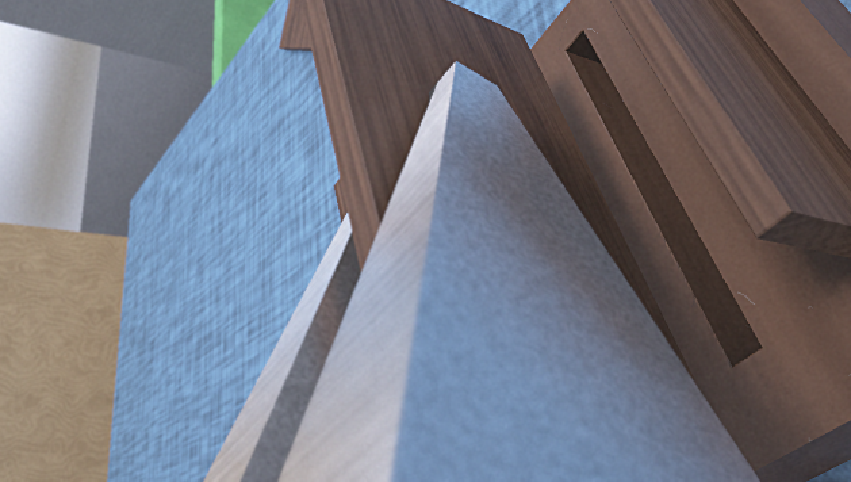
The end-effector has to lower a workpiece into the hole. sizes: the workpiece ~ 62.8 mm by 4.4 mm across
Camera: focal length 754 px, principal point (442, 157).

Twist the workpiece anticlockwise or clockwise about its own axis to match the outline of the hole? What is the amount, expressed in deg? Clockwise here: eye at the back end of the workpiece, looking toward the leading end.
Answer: 1 degree clockwise
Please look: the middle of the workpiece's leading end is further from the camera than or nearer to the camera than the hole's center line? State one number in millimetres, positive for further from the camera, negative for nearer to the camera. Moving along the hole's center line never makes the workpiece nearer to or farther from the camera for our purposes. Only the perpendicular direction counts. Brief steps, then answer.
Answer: Leading end at (583, 185), hole at (645, 172)
Gap along the axis ≈ 14.3 mm
Pushed straight in, it lands at (649, 200)
Its miss has a component of 10.2 px nearer to the camera
Scale that way ≈ 4.99 px/mm
Offset = 10.2 / 4.99 = 2.0 mm
Answer: -2.0
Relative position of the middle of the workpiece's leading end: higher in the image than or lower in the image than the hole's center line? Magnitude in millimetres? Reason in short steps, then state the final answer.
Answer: Leading end at (583, 185), hole at (645, 172)
Gap along the axis ≈ 14.3 mm
Pushed straight in, it lands at (649, 200)
Its miss has a component of 25.9 px toward the bottom of the picture
Scale that way ≈ 6.41 px/mm
Offset = 25.9 / 6.41 = 4.0 mm
Answer: 4.0 mm lower
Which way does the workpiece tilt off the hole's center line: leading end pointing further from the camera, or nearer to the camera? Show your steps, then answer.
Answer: Leading end at (583, 185)
30 mm back along its center line: (418, 135)
If it were straight, that would be at (409, 146)
The difference has a component of 5.8 px nearer to the camera
At about 4.24 px/mm, that's 5.8 / 4.24 = 1.4 mm
Its back end leans asin(1.4 / 30) = 3° that way, so its leading end points further from the camera
Answer: further
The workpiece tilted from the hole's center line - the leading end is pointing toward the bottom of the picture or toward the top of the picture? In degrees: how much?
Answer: 3 degrees down
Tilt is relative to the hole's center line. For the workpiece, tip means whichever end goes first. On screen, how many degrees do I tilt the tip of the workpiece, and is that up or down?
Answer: 3°, up
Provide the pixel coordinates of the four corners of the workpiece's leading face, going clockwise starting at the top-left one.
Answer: (523, 34), (695, 379), (667, 396), (507, 53)
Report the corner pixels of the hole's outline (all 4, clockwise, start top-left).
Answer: (582, 30), (761, 347), (731, 366), (564, 50)
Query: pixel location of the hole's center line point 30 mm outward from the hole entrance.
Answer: (497, 135)
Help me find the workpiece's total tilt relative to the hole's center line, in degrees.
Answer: 4
